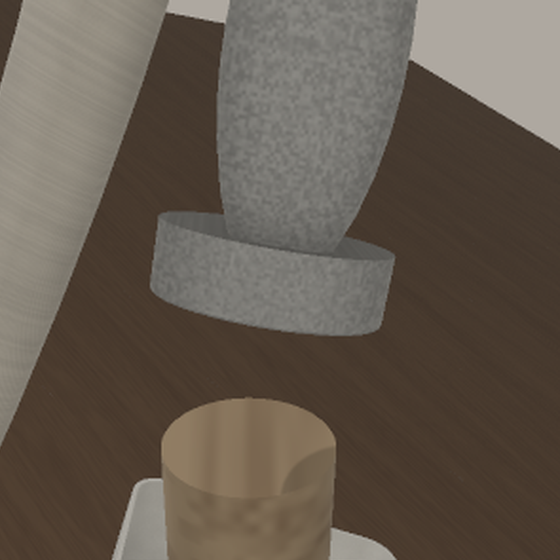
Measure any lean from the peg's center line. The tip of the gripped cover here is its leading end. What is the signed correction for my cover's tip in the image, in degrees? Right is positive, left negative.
9°
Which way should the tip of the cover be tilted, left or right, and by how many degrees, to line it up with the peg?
Right, 9 degrees
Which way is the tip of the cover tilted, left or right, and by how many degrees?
Left, 9 degrees
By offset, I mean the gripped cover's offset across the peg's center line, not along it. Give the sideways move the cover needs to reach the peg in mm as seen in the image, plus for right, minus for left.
-2 mm
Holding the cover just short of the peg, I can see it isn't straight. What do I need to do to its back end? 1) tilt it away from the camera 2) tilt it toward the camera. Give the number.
2
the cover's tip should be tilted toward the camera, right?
no
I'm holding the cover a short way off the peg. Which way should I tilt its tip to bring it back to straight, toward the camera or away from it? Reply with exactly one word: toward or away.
away
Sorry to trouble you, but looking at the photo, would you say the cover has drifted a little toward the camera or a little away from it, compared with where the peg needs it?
toward
